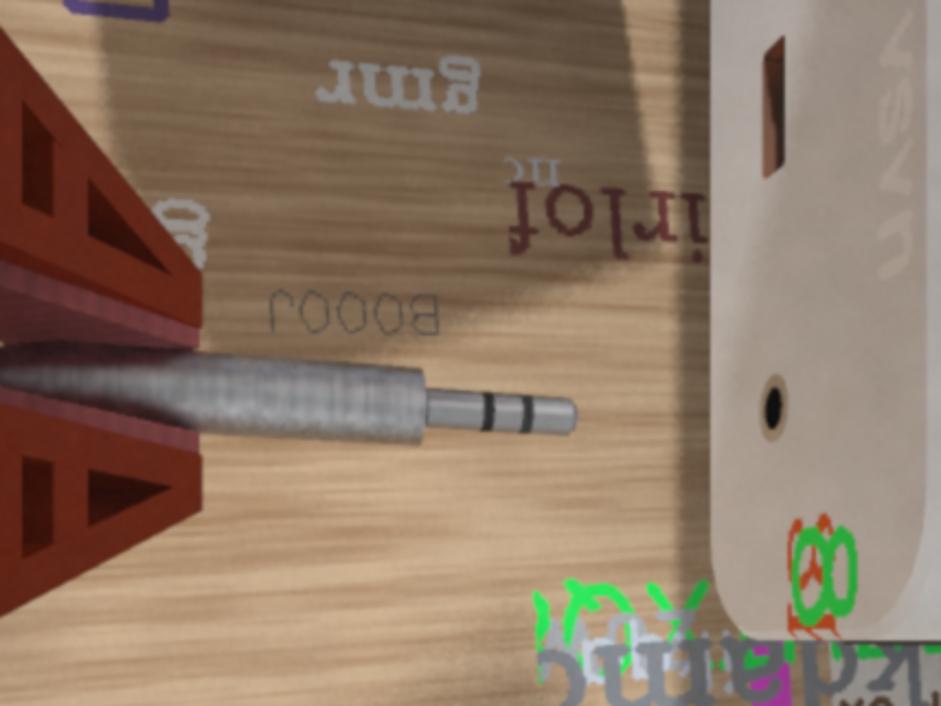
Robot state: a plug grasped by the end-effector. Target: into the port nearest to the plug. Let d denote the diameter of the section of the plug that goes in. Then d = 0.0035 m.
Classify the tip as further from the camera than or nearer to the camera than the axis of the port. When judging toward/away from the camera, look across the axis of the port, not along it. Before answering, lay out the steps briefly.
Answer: Tip at (573, 417), port at (773, 408)
Gap along the axis ≈ 20.6 mm
Pushed straight in, it lands at (777, 431)
Its miss has a component of 5.5 px nearer to the camera
Scale that way ≈ 4.26 px/mm
Offset = 5.5 / 4.26 = 1.3 mm
Answer: Nearer
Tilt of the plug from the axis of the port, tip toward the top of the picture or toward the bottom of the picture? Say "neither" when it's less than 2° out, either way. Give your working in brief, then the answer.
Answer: Tip at (573, 417)
30 mm back along its center line: (224, 394)
If it were straight, that would be at (224, 393)
The difference has a component of 0.8 px toward the bottom of the picture
At about 12.24 px/mm, that's 0.8 / 12.24 = 0.1 mm
Its rear end leans asin(0.1 / 30) = 0° that way
Answer: neither
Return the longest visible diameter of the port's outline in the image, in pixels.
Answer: 44
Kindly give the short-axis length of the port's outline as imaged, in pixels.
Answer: 18
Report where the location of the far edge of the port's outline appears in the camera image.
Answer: (765, 408)
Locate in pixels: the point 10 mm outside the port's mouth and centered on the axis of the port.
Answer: (678, 401)
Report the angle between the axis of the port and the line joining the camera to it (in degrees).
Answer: 65
